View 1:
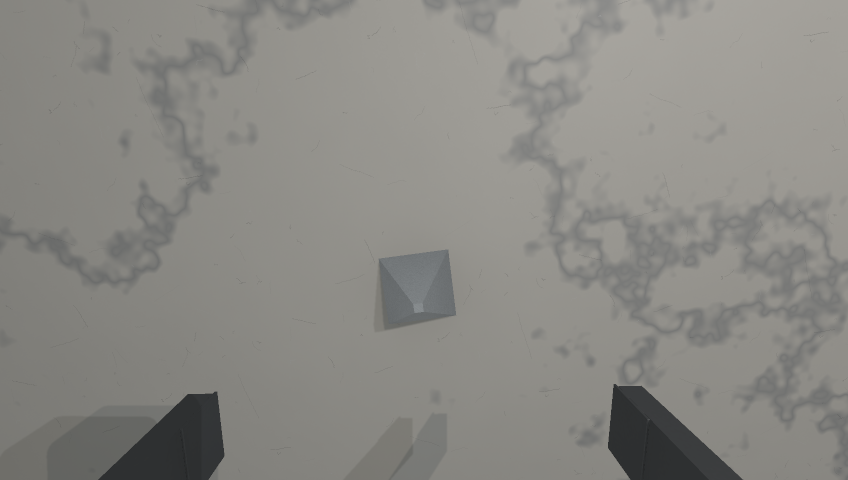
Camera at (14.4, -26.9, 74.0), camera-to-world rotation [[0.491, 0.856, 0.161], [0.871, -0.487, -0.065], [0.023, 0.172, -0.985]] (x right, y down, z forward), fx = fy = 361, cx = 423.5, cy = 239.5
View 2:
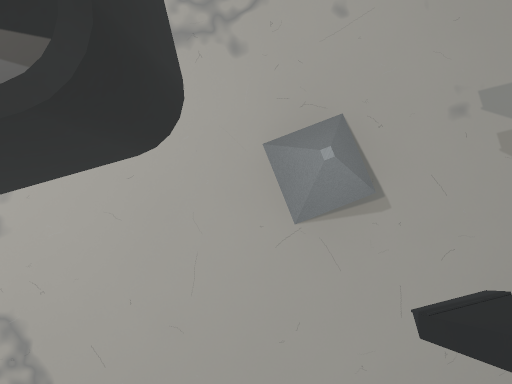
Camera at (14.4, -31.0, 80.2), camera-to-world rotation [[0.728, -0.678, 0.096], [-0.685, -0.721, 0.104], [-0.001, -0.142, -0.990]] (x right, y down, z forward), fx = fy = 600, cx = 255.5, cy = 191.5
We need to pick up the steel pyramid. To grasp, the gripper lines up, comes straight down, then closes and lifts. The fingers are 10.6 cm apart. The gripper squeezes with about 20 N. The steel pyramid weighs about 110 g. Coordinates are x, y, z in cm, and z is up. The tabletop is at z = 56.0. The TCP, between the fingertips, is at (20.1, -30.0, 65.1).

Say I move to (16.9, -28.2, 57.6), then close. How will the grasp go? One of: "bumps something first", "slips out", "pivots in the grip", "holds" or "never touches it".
never touches it

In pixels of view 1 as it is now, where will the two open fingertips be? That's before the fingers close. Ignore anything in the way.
(301, 240) and (531, 238)

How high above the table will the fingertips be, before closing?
1.6 cm
